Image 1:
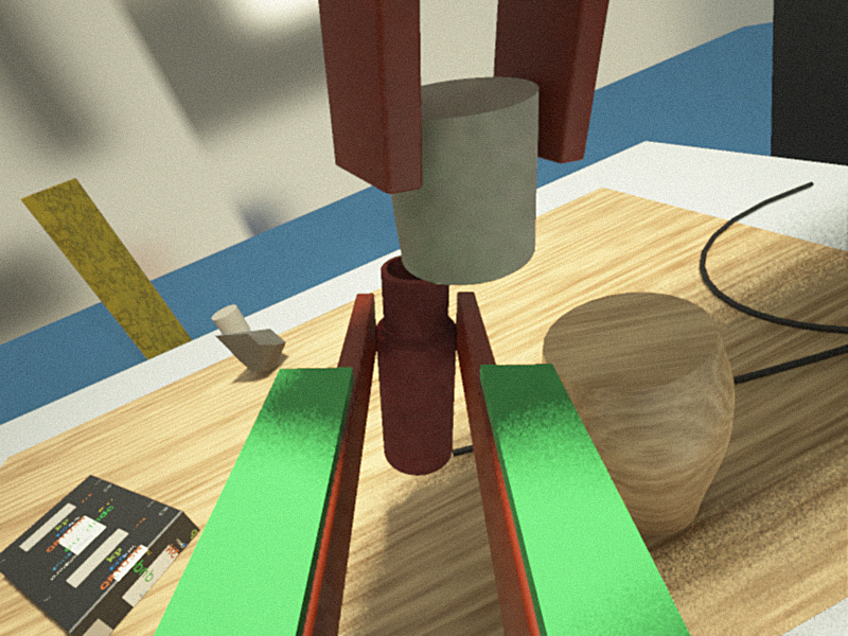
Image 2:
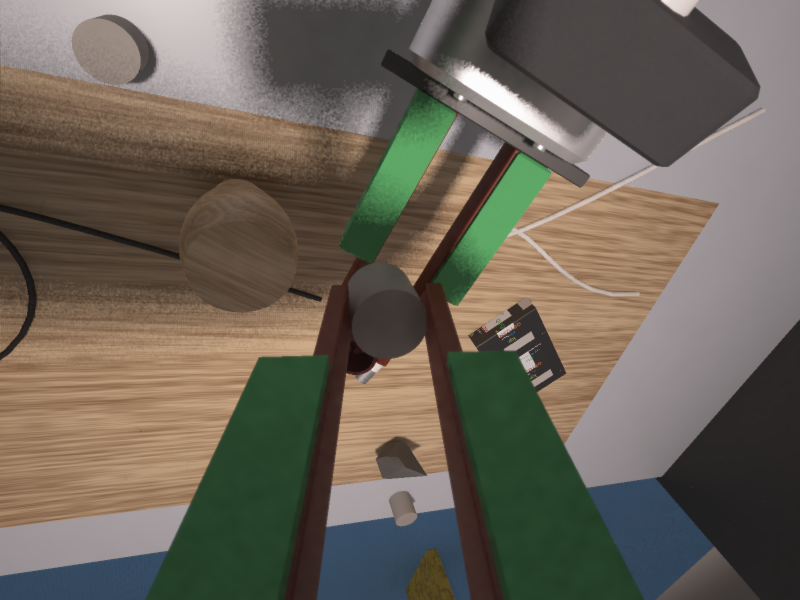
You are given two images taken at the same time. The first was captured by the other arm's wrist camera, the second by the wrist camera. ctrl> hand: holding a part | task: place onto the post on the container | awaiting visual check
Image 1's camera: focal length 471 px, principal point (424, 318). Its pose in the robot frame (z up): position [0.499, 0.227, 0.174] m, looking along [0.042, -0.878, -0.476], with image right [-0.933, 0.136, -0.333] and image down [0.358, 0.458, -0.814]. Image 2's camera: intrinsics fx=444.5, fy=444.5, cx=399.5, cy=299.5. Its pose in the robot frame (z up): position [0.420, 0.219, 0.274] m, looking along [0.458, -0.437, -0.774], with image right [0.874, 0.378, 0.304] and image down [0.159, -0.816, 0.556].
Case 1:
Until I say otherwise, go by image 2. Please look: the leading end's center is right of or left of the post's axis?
Right

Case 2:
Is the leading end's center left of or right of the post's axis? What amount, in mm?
Right, 8.0 mm

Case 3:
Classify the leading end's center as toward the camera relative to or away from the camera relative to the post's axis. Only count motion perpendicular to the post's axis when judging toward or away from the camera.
Toward

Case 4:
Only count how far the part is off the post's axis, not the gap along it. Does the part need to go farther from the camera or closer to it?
Farther from the camera, by 44.1 mm.

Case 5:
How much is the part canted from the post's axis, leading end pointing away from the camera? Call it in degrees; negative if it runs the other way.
1.7

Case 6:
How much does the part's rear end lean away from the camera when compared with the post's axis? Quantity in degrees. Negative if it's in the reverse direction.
-1.7

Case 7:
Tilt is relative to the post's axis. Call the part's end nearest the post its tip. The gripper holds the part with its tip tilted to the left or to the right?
The tip is tilted to the left.
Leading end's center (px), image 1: (467, 249)
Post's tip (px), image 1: (415, 267)
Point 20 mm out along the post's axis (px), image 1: (414, 201)
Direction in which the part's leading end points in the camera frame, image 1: [0.12, 0.79, 0.60]
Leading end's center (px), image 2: (378, 293)
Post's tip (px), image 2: (355, 357)
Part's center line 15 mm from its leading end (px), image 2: (384, 309)
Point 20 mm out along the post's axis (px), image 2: (352, 381)
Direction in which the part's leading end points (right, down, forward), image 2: [-0.18, -0.39, 0.90]
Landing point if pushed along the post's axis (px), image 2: (379, 270)
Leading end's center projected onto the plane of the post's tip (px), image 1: (462, 354)
